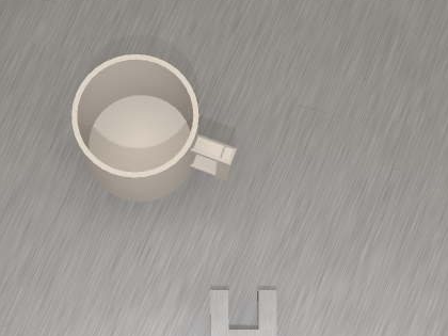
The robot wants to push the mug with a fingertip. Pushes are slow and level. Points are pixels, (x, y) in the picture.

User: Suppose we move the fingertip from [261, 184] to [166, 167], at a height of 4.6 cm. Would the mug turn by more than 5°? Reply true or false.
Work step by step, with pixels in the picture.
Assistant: In the picture, it goes mostly left.
The center of mass is at [146, 137].
The push's line passes below the center of mass.
Pushing left, below the center of mass, turns it clockwise.
Answer: true
